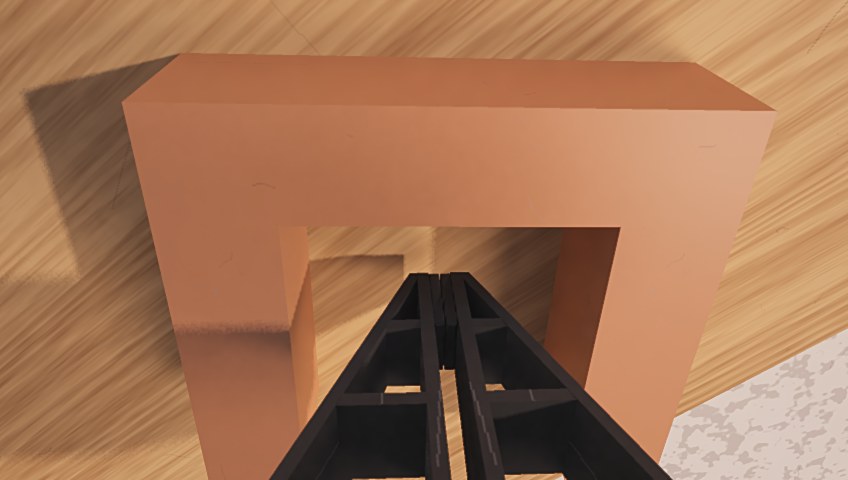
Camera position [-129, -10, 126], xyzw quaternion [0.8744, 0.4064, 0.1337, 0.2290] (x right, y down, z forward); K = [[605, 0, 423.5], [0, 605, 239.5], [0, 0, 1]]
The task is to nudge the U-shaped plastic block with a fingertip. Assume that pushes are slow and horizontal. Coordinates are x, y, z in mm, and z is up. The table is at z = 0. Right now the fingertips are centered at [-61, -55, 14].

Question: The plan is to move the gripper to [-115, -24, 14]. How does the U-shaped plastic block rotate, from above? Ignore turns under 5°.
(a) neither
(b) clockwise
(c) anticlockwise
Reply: a

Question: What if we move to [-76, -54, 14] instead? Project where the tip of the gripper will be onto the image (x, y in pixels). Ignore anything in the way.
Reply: [399, 250]

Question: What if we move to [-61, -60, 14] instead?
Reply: [421, 307]
